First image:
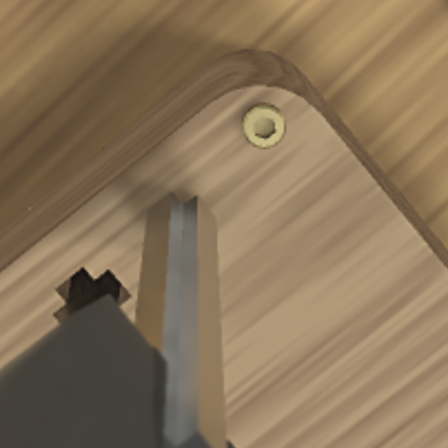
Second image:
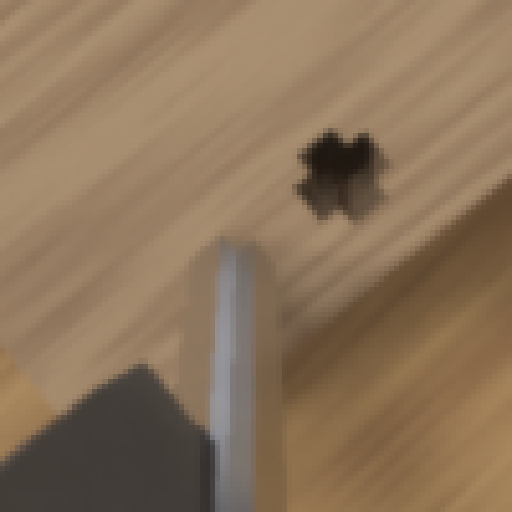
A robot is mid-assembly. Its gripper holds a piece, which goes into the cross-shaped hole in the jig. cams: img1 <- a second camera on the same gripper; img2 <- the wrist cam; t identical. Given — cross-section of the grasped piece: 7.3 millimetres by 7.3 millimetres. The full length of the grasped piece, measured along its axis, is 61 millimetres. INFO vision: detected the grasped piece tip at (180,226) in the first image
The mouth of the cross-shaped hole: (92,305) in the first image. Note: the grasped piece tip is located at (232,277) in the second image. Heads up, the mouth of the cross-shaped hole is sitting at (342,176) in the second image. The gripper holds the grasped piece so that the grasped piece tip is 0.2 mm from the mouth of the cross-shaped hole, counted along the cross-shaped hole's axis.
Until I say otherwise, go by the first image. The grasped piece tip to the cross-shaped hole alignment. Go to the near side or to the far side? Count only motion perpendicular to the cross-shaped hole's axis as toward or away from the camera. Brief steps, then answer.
The first image: leading end at (180,226), cross-shaped hole at (92,305)
The second image: leading end at (232,277), cross-shaped hole at (342,176)
Let g be the gap along the axis, d the offset away from the first image's camera, and s the offset to the right in the first image
s ≈ 8.9 mm
In the first image it looks -9.5 mm out along the axis: 0.34 g + 0.94 d - 0.07 s = -9.5
In the second image it looks 7.1 mm out along the axis: 0.21 g - 0.95 d - 0.23 s = 7.1
Solving: g = 0.3 mm, d = -9.6 mm
Answer: far side

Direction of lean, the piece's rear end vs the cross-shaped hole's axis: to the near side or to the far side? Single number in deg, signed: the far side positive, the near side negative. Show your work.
If it were straight, the piece would be seen about 17° from end-on
It's seen about 16° from end-on
Its rear end leans 17 - 16 = 1° to the near side, so its leading end points to the far side
Answer: -1

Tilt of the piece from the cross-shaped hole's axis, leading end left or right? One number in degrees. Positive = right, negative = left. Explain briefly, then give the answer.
Leading end at (180,226)
50 mm back along its center line: (173,414)
If it were straight, that would be at (182,424)
The difference has a component of 9.9 px left
At about 13.2 px/mm, that's 9.9 / 13.2 = 0.8 mm
Its rear end leans asin(0.8 / 50) = 1° that way, so its leading end points right
Answer: +1
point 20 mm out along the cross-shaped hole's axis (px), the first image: (80,378)
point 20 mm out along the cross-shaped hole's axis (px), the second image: (351,233)
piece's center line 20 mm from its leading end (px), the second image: (229,351)
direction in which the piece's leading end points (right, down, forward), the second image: [-0.03, -0.08, 1.00]
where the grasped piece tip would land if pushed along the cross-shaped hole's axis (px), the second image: (232,276)
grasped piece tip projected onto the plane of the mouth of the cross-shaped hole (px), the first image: (180,225)
